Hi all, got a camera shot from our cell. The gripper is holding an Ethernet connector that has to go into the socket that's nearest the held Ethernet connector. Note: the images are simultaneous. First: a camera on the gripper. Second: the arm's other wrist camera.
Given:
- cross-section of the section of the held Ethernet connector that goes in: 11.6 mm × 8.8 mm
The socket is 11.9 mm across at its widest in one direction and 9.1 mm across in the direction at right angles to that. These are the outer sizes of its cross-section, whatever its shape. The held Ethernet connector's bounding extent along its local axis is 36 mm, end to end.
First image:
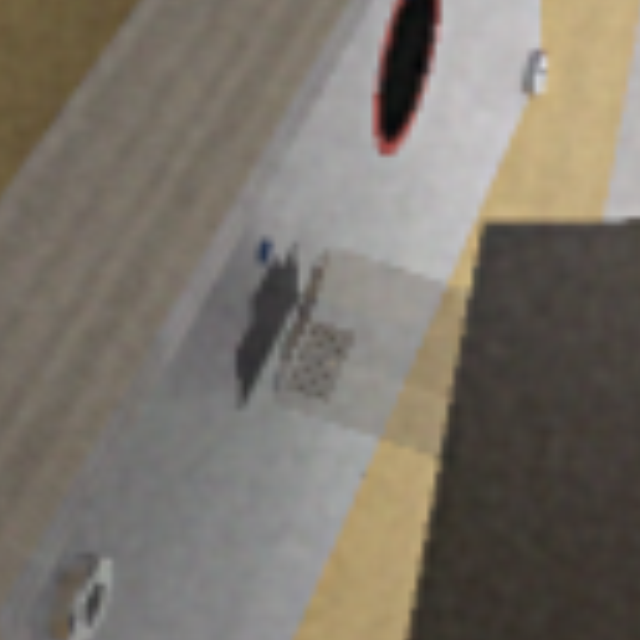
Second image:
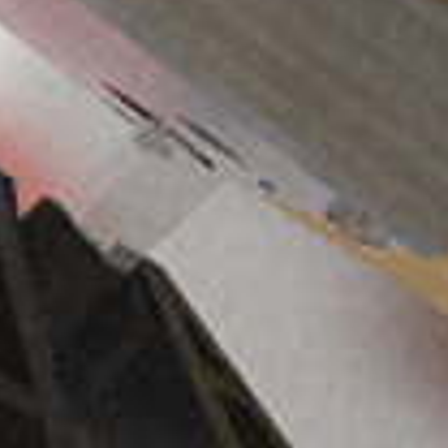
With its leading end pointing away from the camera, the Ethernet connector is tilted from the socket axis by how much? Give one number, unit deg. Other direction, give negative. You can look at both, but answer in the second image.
-1
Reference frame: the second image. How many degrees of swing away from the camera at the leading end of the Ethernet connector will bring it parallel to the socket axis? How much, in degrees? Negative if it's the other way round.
1
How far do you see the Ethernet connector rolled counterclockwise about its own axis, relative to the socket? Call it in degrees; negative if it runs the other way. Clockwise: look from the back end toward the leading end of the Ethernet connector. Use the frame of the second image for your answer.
-8
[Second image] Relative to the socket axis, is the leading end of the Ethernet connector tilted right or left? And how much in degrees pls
Right, 10 deg
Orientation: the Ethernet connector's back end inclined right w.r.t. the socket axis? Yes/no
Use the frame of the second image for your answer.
No
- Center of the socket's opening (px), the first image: [268, 324]
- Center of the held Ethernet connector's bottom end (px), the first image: [301, 321]
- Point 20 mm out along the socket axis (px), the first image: [515, 391]
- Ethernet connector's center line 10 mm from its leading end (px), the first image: [421, 362]
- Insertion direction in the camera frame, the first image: [-0.95, -0.20, 0.26]
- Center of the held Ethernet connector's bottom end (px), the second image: [183, 142]
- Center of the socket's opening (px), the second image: [205, 136]
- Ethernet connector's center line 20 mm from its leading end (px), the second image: [52, 266]
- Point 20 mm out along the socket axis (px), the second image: [95, 283]
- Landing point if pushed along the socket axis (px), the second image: [193, 129]
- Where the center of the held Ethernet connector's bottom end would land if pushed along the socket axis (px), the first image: [279, 315]
